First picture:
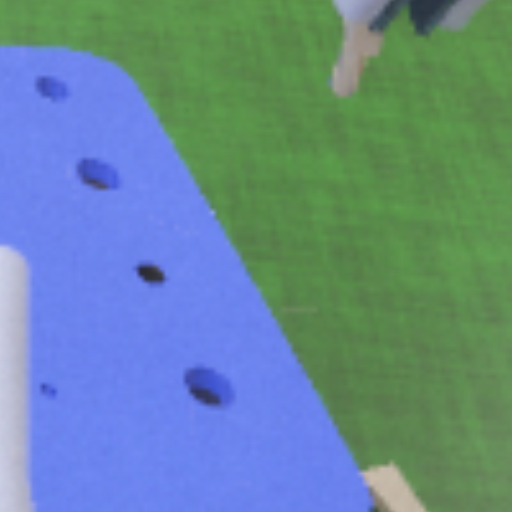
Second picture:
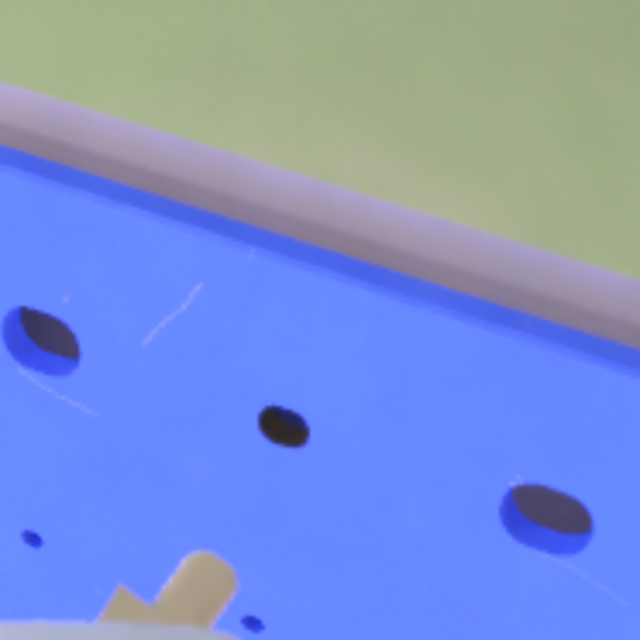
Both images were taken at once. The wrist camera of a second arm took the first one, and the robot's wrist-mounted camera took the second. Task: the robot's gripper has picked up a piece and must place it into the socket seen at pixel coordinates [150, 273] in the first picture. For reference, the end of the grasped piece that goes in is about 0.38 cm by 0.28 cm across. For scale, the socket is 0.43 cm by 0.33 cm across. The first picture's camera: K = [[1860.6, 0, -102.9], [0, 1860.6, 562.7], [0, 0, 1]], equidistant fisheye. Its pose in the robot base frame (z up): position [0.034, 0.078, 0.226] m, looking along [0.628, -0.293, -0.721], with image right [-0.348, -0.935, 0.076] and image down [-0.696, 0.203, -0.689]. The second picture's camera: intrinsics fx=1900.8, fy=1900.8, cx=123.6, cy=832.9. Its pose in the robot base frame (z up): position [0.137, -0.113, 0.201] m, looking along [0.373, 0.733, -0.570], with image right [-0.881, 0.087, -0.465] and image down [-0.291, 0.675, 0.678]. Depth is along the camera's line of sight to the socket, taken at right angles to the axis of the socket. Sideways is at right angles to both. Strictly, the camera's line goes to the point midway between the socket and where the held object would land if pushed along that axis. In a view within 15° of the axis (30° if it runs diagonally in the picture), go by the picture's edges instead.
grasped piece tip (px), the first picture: (341, 89)
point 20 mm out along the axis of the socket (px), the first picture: (191, 139)
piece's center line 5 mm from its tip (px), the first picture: (354, 53)
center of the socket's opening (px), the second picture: (283, 427)
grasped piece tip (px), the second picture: (214, 570)
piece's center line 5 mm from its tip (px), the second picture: (180, 617)
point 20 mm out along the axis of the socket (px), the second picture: (169, 563)
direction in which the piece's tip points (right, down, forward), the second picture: [0.43, -0.64, 0.63]
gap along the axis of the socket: 33.2 mm
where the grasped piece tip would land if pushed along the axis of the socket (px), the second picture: (412, 325)
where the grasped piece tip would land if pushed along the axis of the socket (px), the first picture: (261, 316)
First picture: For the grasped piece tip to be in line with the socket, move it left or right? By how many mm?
14.7 mm left
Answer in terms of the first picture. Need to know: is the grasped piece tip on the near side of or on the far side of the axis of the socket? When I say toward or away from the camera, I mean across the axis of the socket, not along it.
near side
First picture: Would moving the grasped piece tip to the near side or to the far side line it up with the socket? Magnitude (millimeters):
1.1 mm to the far side
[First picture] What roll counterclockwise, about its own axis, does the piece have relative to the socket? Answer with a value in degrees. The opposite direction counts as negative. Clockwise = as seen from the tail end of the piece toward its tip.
-21
